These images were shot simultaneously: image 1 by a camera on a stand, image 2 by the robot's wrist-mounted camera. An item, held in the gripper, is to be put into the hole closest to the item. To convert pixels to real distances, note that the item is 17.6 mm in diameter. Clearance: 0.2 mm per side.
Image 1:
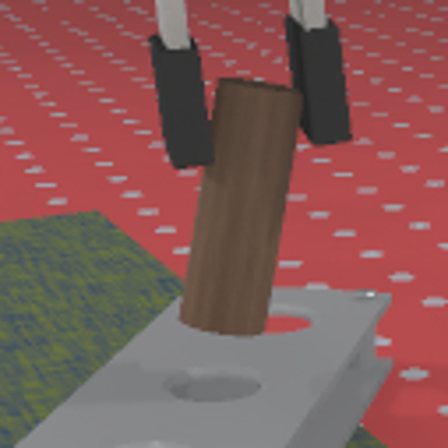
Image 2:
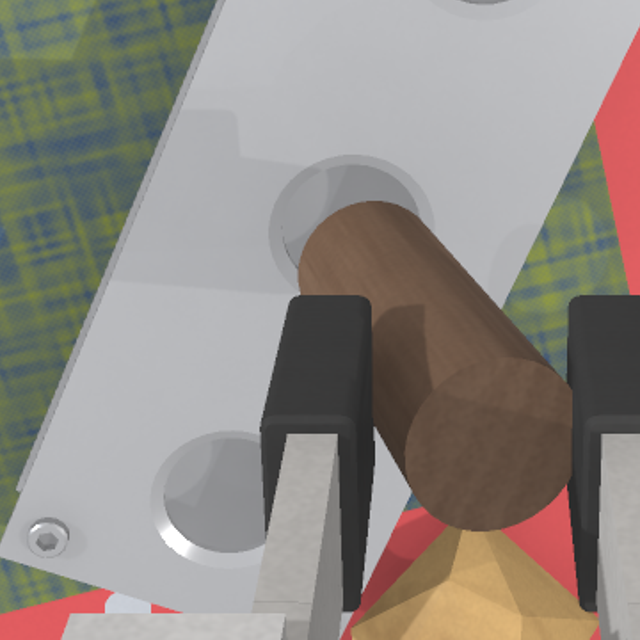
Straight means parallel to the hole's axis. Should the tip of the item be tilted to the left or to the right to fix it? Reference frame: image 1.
The tip should be tilted to the right.
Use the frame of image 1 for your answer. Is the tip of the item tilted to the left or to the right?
The tip is tilted to the left.
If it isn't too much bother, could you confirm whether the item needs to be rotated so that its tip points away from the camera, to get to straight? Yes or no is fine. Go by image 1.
Yes
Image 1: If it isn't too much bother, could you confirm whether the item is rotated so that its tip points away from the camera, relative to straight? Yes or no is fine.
No
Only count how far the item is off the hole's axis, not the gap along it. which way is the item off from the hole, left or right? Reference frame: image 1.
right
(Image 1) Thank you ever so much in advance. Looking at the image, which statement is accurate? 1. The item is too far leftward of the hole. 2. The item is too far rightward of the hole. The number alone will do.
2
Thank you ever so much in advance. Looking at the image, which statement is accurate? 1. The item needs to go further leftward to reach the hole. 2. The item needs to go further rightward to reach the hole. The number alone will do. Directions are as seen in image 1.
1
